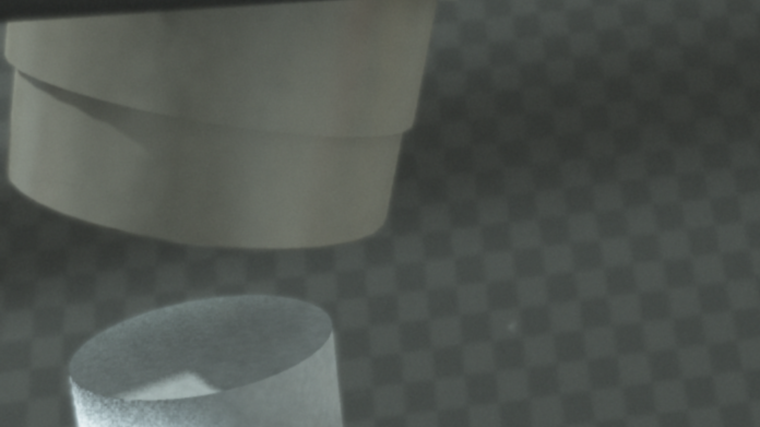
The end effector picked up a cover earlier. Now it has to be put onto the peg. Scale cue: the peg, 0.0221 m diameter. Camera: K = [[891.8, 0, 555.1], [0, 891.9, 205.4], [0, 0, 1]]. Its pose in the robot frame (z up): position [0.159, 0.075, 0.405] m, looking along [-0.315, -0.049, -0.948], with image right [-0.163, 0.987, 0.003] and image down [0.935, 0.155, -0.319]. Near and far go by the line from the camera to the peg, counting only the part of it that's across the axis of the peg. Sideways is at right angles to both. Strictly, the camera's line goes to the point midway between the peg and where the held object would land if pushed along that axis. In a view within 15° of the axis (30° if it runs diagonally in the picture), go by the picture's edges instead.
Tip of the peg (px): [206, 340]
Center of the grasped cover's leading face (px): [210, 190]
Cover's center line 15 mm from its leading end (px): [235, 19]
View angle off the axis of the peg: 68°
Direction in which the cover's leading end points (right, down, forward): [-0.23, 0.95, 0.22]
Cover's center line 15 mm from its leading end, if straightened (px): [186, 15]
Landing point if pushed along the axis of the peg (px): [230, 332]
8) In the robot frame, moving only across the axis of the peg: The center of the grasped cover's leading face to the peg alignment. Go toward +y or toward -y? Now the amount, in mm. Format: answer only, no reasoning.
-y, 1.3 mm
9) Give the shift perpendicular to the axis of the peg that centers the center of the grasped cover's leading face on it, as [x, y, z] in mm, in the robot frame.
[1.2, -1.3, 1.4]
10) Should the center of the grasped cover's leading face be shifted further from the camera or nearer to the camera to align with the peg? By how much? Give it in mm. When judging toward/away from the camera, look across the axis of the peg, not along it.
Nearer, 1.0 mm
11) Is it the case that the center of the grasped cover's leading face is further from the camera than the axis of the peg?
Yes
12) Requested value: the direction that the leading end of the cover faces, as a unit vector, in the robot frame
[0.85, -0.09, -0.52]
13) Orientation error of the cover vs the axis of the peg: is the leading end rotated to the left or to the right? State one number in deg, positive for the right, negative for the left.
-14
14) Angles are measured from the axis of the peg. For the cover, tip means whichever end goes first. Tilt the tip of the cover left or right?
Right
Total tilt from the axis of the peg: 15°
